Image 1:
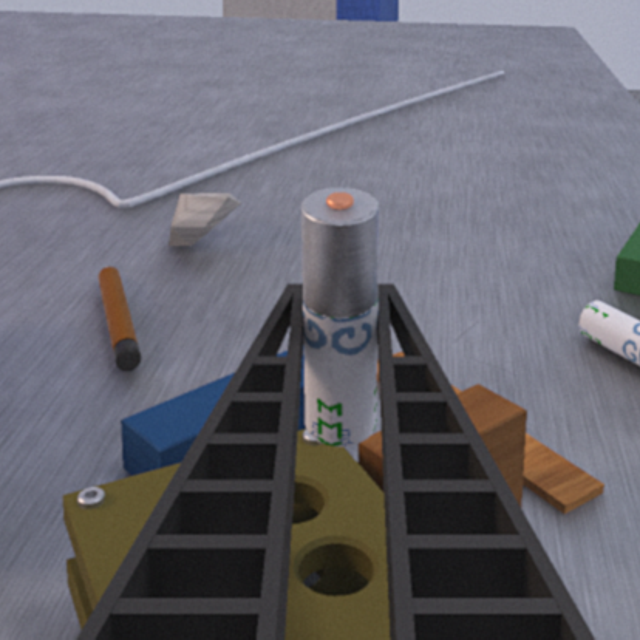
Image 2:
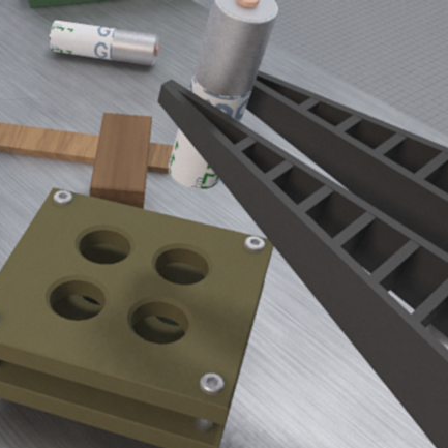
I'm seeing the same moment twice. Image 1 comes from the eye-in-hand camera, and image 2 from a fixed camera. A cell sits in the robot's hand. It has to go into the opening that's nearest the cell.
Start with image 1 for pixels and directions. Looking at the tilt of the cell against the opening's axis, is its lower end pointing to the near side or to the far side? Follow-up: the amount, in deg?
9 degrees to the far side
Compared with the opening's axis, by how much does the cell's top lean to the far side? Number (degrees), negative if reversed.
-9
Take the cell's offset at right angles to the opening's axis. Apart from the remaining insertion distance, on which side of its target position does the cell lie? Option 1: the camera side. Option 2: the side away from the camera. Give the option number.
2
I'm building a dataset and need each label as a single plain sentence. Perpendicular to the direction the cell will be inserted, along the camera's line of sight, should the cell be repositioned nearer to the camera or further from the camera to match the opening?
It should be repositioned nearer to the camera.
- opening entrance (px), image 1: [336, 564]
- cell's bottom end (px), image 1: [340, 423]
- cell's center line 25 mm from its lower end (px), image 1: [340, 318]
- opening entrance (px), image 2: [182, 263]
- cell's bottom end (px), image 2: [194, 171]
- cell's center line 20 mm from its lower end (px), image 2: [213, 111]
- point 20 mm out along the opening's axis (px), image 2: [190, 210]
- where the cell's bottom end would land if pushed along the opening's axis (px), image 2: [181, 261]
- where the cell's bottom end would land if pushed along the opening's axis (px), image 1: [339, 562]
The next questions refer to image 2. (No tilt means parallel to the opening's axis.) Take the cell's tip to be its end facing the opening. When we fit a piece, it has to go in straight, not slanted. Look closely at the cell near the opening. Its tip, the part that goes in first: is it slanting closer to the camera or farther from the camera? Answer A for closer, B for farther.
B
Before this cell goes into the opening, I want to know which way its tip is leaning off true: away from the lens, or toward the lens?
Away from the lens
